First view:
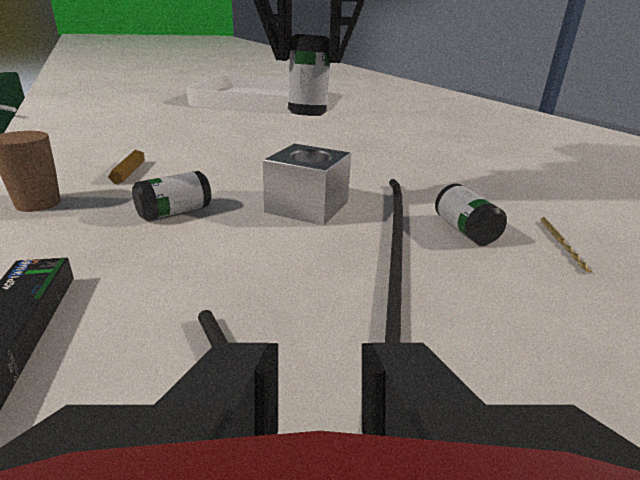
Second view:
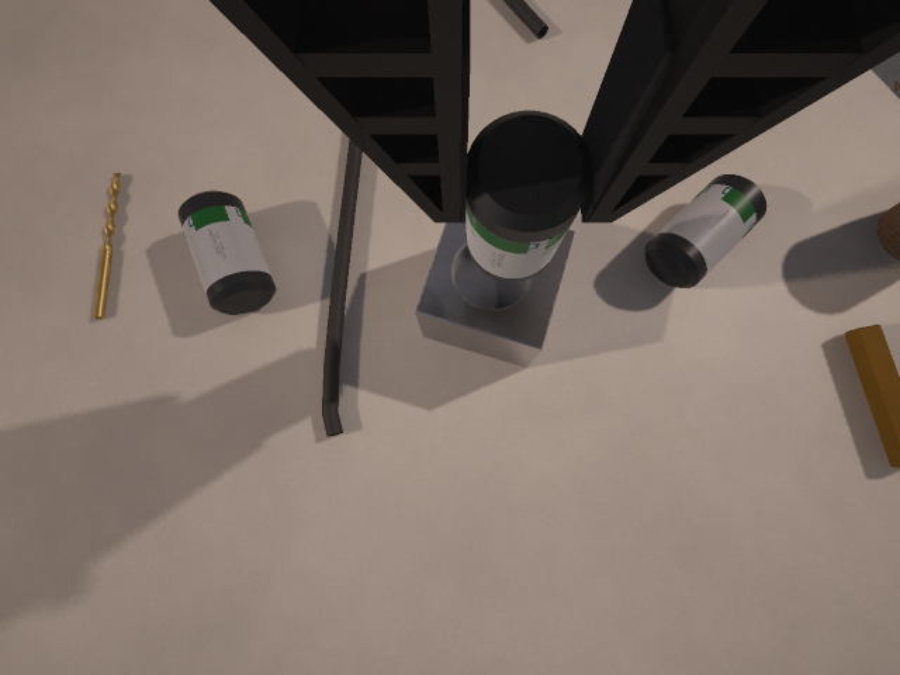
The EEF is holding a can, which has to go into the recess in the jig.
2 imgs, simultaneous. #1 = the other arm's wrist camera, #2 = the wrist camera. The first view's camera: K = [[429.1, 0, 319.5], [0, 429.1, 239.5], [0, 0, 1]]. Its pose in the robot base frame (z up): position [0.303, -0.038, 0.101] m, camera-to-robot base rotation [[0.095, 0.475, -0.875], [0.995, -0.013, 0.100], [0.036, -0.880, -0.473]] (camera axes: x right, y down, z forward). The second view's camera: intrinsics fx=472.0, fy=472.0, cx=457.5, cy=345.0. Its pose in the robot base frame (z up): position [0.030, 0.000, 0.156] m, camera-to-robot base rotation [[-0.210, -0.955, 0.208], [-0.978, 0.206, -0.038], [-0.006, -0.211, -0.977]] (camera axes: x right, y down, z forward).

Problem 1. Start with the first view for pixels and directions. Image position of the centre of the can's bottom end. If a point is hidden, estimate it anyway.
(307, 113)

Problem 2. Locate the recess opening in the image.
(310, 155)

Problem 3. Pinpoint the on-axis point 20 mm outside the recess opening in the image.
(311, 118)

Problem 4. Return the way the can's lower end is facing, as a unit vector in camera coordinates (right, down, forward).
[-0.07, 0.92, 0.38]

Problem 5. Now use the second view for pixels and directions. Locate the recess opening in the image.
(492, 271)

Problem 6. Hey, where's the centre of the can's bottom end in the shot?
(510, 241)

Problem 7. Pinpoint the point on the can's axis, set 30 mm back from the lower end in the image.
(525, 184)

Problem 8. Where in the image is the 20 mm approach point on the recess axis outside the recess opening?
(497, 240)

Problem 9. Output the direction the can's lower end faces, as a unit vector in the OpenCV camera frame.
[0.03, 0.11, 0.99]

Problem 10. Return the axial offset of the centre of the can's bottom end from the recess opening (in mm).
22.0 mm

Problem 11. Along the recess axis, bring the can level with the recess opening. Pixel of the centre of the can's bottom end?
(502, 275)

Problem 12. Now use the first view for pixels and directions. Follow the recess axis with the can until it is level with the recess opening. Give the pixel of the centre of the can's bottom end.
(306, 154)

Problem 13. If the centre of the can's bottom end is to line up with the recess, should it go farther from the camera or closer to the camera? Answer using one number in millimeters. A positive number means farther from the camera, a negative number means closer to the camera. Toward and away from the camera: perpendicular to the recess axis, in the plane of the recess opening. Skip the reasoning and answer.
-1.5

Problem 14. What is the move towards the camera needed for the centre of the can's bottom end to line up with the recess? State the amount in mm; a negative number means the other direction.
+1.5

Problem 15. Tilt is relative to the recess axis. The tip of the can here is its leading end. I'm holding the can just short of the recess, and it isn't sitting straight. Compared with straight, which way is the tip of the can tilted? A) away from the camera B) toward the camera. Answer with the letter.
B

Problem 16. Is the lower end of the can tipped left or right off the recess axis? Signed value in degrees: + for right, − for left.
-2

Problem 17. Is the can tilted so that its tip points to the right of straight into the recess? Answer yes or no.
no

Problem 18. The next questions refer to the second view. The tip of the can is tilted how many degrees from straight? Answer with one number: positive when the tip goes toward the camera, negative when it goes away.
-6°

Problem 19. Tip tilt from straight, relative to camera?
6° away from the camera.
